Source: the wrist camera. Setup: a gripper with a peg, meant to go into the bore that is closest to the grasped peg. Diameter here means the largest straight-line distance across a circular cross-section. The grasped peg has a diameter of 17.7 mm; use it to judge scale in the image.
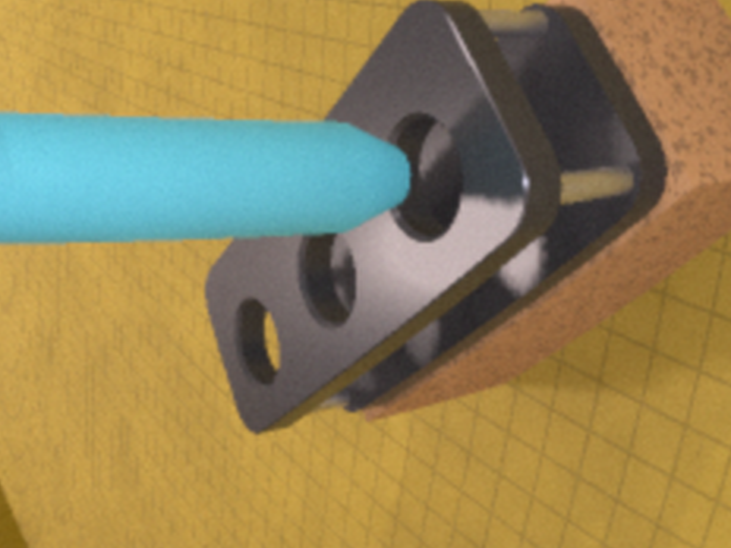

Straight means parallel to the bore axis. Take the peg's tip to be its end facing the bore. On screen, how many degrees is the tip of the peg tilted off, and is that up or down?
3°, down
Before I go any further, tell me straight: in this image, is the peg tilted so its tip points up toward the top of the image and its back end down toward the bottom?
No
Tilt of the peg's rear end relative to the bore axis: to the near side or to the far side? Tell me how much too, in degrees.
Near side, 2°
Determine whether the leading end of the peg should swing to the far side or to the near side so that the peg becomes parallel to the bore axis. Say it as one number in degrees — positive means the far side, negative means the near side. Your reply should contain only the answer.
-2
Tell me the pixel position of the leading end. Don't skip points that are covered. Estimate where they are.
(391, 176)
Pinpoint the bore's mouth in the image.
(420, 177)
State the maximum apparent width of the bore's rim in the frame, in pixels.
117 px
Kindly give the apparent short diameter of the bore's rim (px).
72 px
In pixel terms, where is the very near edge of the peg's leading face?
(410, 174)
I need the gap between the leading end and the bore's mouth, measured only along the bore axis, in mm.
6.7 mm
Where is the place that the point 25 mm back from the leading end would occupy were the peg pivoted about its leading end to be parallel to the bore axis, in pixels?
(258, 188)
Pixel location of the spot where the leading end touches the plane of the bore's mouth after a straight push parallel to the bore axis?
(422, 173)
